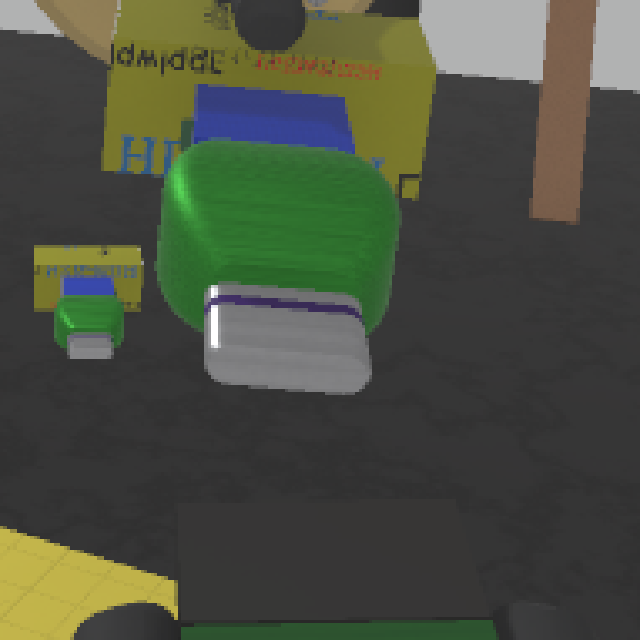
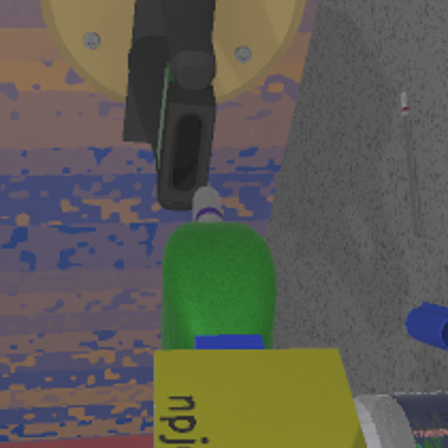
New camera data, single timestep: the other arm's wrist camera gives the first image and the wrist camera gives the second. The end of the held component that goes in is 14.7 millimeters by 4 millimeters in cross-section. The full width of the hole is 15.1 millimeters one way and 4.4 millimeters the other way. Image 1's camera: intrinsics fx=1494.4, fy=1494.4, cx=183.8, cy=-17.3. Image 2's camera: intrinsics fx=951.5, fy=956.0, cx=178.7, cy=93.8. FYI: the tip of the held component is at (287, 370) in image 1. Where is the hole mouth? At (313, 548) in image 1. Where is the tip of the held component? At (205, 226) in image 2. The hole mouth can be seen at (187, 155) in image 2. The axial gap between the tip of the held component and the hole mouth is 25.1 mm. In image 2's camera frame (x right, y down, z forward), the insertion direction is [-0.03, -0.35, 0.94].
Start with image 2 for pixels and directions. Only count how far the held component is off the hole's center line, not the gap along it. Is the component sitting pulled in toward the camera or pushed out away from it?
Pushed out away from the camera, 1 mm.
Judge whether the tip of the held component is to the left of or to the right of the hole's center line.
right
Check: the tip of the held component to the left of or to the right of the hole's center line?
right
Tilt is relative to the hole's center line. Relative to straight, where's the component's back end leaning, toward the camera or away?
It's leaning away from the camera.
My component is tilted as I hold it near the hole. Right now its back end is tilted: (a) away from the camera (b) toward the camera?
a
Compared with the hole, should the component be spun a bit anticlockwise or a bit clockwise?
clockwise
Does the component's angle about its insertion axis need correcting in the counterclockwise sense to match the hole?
No.
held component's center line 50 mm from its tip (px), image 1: (268, 136)
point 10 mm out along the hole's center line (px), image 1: (299, 460)
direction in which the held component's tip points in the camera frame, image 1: [-0.02, 0.31, -0.95]
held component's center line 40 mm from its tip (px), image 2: (225, 403)
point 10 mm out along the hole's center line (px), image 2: (189, 179)
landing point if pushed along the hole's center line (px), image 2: (197, 159)
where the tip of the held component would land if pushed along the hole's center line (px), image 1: (320, 570)
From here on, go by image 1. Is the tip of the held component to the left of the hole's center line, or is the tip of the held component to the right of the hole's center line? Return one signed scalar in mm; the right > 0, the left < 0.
0
